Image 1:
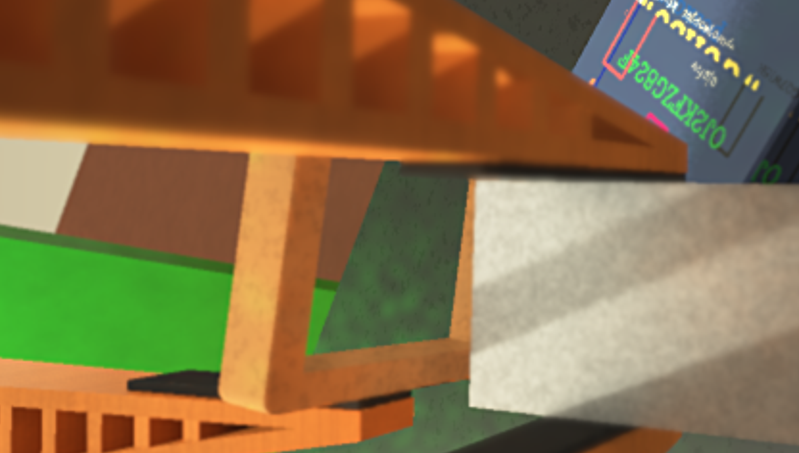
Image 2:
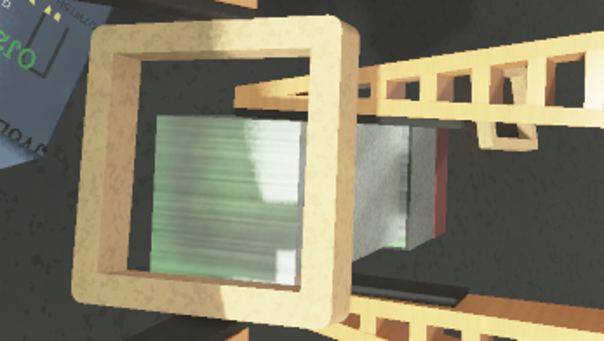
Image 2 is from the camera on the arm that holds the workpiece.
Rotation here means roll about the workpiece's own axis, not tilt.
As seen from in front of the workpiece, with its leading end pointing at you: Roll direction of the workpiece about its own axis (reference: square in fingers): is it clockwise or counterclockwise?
Clockwise
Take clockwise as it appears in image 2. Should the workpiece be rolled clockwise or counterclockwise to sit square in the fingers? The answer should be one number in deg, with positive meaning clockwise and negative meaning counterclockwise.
2
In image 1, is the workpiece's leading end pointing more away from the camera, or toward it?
Toward
